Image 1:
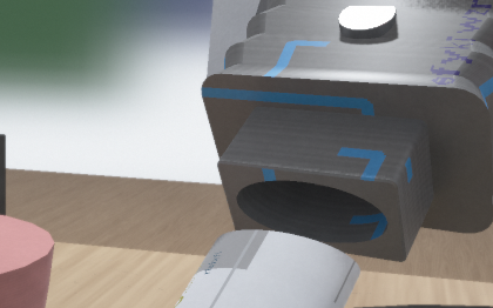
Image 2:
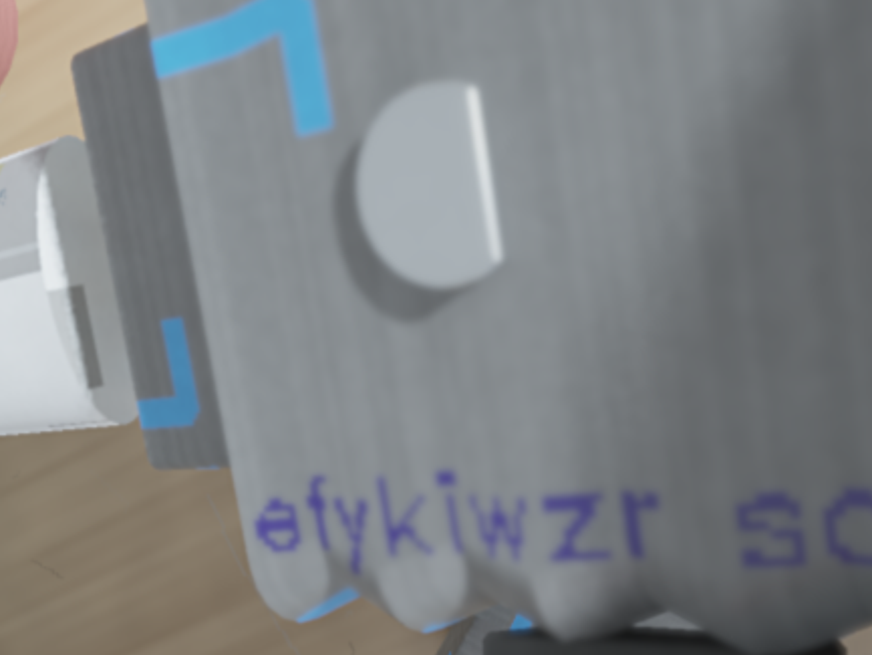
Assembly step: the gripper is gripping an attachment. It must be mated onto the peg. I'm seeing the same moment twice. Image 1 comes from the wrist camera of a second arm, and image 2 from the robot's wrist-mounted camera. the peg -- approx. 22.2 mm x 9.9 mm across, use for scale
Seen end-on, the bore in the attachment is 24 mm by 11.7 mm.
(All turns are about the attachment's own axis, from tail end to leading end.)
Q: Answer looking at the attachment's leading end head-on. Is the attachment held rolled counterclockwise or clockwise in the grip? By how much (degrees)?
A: Clockwise, 15°
